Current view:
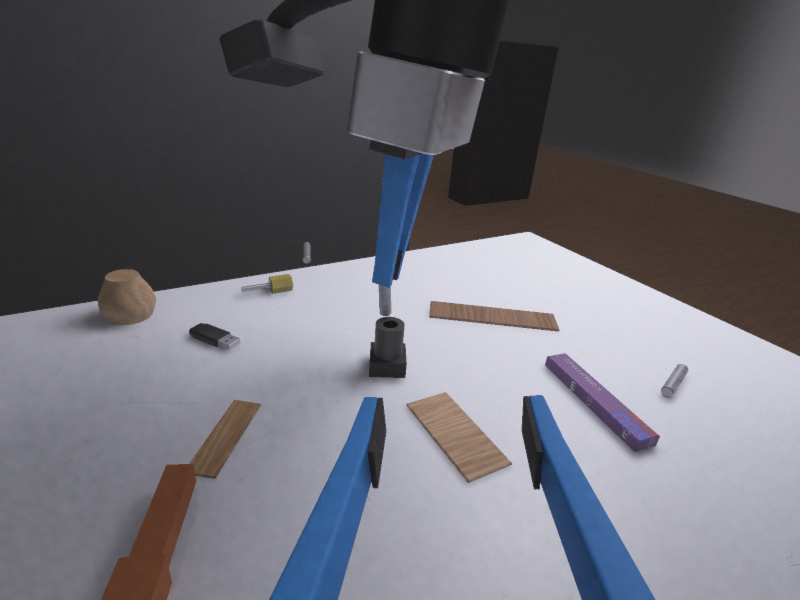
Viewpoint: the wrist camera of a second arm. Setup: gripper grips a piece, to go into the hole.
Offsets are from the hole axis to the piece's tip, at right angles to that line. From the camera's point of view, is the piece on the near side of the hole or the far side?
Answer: The far side.

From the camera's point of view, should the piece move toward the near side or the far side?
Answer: Toward the near side.

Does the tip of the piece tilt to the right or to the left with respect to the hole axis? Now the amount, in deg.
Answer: 4.6 degrees right
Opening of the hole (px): (390, 323)
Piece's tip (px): (385, 313)
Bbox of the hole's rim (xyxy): [382, 320, 397, 327]
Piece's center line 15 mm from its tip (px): (385, 295)
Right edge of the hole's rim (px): (397, 324)
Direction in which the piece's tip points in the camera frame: [0.01, 0.90, 0.43]
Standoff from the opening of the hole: 1.5 mm
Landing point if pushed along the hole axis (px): (385, 315)
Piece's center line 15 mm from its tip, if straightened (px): (386, 296)
